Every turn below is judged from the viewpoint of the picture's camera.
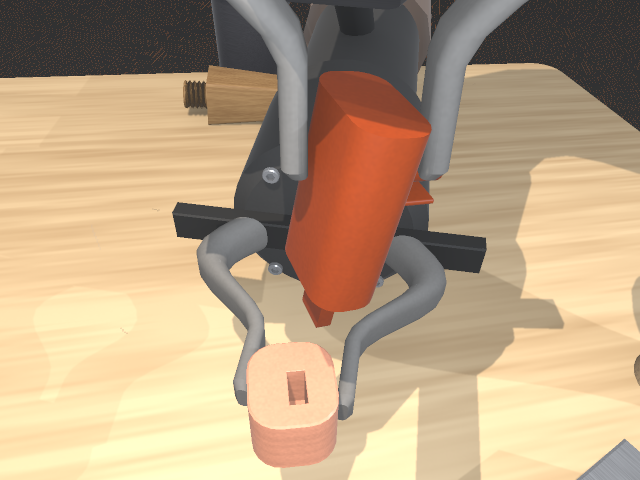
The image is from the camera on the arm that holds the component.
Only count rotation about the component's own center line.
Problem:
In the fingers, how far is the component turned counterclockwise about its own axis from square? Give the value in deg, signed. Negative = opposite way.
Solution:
21.6
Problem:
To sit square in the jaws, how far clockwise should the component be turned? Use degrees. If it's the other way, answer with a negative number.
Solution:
21.6
